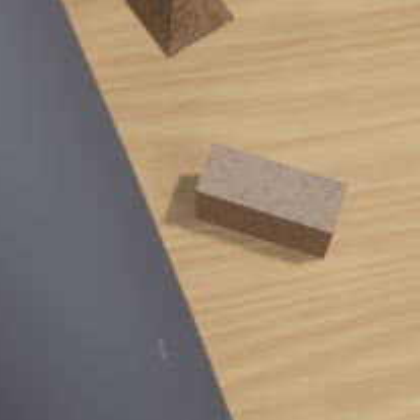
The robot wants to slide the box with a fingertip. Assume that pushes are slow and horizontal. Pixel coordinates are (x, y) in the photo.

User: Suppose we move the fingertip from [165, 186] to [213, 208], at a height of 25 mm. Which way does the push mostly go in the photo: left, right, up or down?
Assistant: right

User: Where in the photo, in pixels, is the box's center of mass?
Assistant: [269, 201]

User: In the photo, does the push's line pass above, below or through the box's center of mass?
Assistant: Below it

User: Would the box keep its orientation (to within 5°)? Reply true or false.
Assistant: false
